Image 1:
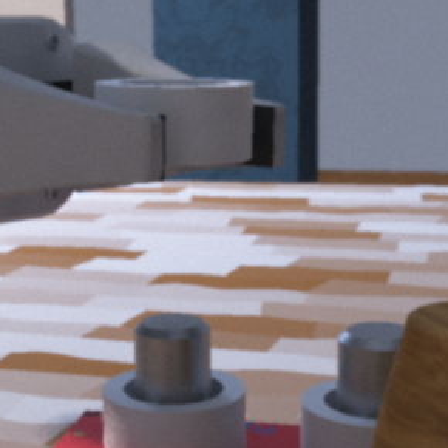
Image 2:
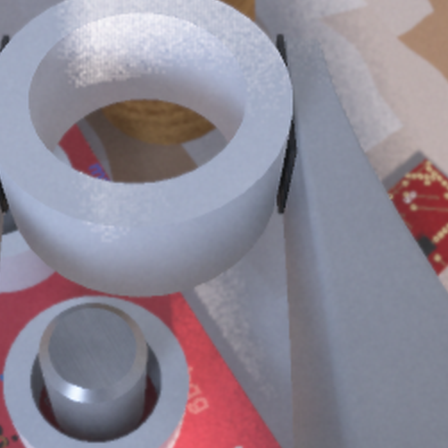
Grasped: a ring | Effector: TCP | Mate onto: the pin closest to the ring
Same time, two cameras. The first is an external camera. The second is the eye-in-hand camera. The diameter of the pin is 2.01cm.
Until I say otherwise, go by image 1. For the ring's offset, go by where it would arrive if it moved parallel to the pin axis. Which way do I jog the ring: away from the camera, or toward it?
away
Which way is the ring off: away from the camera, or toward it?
toward
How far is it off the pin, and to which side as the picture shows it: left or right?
1 mm to the right
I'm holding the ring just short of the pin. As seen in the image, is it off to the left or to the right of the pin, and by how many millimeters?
To the right, 1 mm
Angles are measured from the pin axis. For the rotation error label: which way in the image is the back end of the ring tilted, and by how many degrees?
Right, 2.2°
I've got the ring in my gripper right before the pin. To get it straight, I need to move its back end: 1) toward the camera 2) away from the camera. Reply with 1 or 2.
1
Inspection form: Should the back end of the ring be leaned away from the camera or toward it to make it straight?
The back end should be leaned 2.1° toward the camera.
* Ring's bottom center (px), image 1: [172, 157]
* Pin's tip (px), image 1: [171, 321]
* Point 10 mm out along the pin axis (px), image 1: [171, 284]
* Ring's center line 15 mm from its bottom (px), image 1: [173, 95]
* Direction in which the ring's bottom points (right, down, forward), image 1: [0.00, 0.98, 0.22]
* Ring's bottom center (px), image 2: [142, 173]
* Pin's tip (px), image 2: [92, 347]
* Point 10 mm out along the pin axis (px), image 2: [90, 327]
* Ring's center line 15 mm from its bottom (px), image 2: [138, 106]
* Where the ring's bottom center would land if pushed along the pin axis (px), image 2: [137, 305]
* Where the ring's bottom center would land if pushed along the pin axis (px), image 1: [176, 334]
